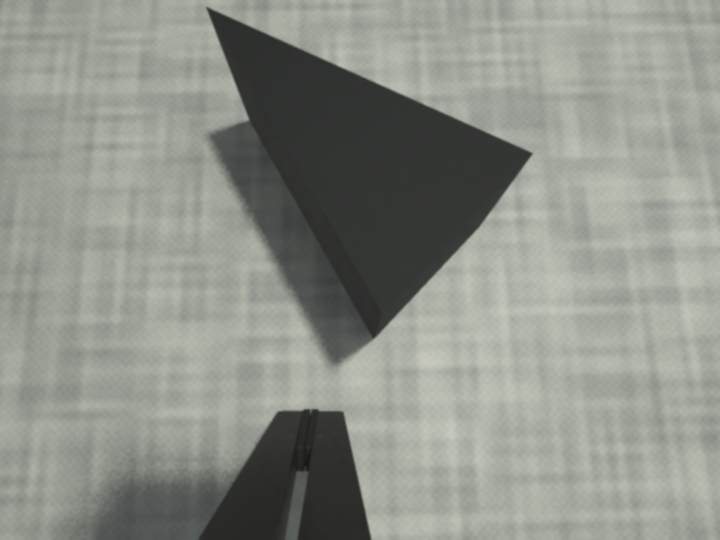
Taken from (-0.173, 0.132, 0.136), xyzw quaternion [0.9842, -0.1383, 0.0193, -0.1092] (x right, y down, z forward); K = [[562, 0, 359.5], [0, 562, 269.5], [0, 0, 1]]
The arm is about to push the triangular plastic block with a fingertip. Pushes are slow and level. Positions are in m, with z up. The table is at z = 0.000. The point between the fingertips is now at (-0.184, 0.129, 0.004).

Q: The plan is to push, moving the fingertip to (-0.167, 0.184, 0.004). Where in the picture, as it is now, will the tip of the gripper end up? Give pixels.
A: (320, 184)

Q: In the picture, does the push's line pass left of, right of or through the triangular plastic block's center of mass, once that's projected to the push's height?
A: Left of it

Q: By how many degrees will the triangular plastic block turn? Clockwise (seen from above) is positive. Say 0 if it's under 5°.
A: 13

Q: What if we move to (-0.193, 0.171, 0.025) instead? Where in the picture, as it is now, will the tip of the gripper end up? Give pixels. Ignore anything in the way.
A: (209, 235)

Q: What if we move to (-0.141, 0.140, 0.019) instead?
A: (489, 315)
